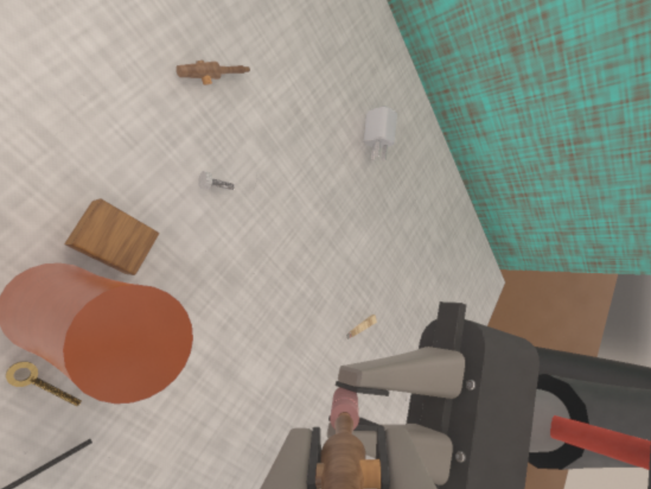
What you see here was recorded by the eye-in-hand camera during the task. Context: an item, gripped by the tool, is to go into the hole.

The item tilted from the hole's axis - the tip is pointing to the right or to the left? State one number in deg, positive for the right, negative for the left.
0
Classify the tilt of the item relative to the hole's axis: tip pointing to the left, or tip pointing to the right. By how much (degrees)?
0°
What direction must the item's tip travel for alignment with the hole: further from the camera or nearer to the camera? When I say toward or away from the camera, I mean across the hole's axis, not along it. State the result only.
further
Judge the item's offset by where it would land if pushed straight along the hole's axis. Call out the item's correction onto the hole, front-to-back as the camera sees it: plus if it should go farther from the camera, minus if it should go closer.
+1 mm
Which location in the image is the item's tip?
(344, 418)
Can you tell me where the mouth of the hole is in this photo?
(344, 418)
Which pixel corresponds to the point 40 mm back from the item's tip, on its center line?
(342, 468)
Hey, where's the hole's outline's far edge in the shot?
(344, 424)
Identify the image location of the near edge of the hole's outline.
(344, 411)
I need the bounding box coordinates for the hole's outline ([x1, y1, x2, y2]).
[338, 411, 351, 424]
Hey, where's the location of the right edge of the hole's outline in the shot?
(351, 418)
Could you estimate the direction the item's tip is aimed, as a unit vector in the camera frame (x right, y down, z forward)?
[-0.02, -0.01, 1.00]
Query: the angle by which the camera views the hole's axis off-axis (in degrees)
19°
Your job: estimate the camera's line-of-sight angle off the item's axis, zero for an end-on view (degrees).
19°
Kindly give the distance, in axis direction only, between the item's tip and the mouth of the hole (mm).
3 mm
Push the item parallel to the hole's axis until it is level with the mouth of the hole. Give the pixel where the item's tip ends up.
(344, 415)
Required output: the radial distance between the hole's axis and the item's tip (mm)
1 mm
